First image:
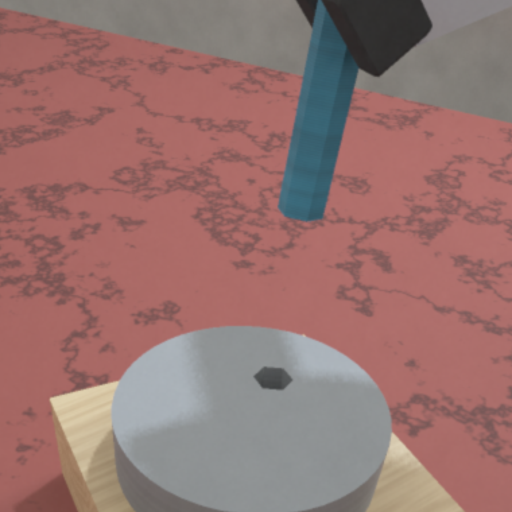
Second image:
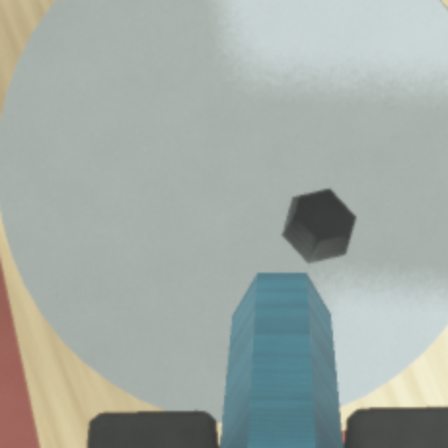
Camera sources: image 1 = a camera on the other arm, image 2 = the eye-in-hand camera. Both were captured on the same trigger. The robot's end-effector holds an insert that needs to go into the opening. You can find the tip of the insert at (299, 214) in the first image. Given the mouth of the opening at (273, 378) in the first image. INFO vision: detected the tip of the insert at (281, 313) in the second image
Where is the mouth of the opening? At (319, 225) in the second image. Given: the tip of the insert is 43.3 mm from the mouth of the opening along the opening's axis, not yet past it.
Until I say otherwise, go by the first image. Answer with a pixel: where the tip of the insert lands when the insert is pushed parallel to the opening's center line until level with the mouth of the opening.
(276, 377)
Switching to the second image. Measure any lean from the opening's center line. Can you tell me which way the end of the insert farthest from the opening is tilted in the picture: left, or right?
Right
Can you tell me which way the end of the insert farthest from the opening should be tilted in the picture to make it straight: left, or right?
Left
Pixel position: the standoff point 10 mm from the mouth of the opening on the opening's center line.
(311, 240)
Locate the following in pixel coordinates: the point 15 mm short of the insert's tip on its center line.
(281, 375)
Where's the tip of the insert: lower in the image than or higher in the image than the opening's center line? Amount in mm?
Lower, 1.1 mm
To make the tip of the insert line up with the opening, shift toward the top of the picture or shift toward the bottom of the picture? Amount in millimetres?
Up, 1.1 mm
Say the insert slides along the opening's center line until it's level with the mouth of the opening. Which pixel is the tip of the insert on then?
(321, 234)
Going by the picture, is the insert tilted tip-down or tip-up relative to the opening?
tip-up
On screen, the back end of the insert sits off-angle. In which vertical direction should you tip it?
Up
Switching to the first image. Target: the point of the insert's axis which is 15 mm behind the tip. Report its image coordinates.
(316, 136)
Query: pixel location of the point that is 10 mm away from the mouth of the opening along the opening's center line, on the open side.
(277, 346)
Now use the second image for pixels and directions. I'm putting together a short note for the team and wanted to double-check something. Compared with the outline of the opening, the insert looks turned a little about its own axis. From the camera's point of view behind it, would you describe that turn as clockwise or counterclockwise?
Clockwise
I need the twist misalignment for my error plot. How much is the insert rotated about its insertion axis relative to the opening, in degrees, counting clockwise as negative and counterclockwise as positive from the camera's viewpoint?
-14°
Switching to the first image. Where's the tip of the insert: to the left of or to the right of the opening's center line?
Right
